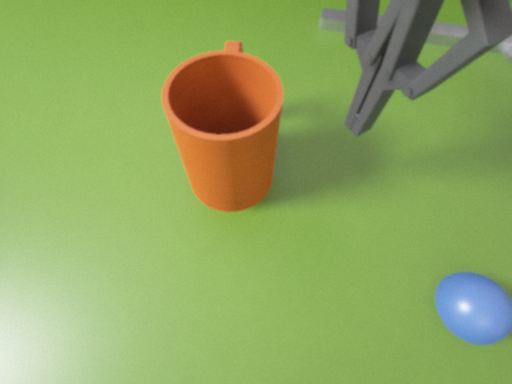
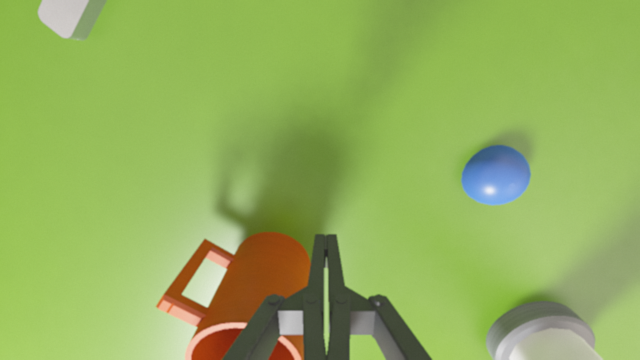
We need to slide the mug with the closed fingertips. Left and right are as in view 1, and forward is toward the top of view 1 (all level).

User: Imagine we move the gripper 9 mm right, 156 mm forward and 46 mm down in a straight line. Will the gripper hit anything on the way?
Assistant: No
